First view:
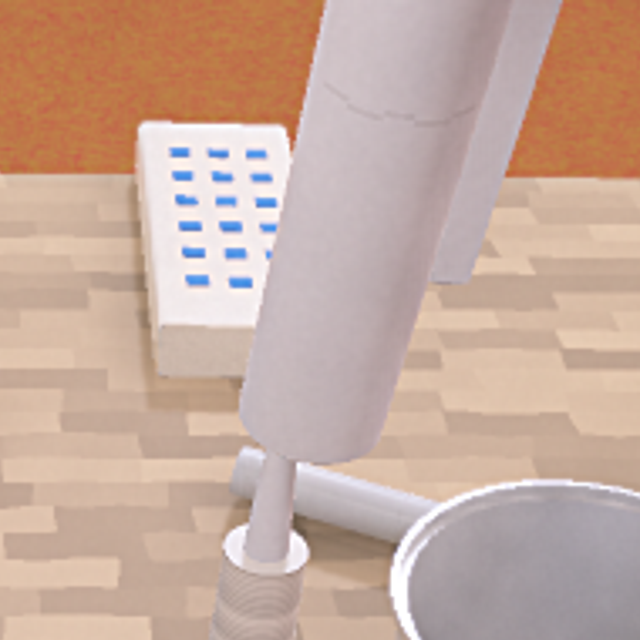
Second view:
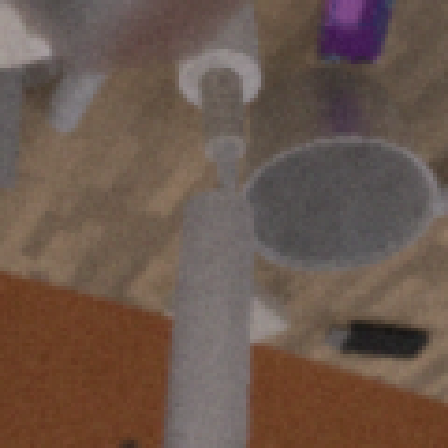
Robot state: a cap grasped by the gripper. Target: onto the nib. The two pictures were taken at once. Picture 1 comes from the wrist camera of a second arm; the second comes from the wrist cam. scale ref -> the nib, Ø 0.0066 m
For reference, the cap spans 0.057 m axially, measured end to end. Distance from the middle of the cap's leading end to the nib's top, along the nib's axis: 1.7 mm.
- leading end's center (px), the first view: (309, 420)
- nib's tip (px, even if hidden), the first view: (284, 434)
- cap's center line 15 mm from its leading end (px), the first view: (362, 217)
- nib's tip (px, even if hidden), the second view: (228, 198)
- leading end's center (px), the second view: (219, 211)
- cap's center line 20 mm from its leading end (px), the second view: (211, 336)
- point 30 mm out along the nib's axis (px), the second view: (243, 392)
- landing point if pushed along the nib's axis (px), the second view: (218, 202)
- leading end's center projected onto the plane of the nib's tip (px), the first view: (305, 442)

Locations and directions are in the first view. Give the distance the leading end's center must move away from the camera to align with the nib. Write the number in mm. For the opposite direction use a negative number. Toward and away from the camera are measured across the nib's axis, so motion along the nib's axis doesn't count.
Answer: 0.5

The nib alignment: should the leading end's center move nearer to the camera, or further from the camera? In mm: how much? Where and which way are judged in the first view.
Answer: 0.5 mm further

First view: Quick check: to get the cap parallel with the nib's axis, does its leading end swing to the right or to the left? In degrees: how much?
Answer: 4° right

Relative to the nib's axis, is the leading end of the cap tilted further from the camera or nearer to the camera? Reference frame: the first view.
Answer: further

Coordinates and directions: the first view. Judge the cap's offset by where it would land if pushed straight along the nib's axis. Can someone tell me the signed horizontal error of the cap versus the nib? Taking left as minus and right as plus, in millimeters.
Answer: +1.5 mm

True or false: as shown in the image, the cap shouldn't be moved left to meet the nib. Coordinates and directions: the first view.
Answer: False
